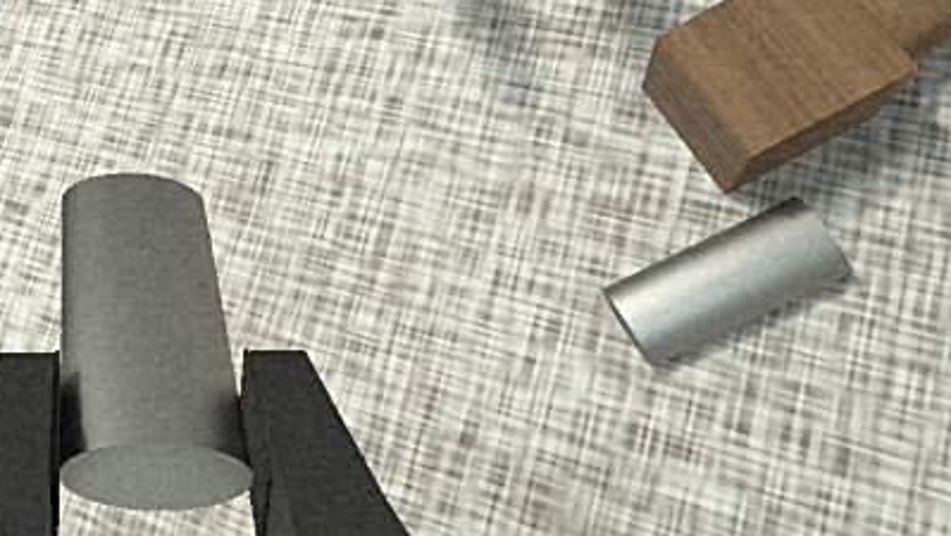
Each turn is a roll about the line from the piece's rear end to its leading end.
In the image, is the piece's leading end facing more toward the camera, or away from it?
Away
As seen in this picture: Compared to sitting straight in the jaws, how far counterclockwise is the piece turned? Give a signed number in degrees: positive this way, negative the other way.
-5
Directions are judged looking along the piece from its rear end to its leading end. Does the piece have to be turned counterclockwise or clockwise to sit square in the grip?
Counterclockwise
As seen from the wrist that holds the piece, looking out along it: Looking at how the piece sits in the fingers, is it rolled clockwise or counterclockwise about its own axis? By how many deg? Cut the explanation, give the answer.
5° clockwise
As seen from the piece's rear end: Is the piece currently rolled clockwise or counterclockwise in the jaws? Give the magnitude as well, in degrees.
5° clockwise
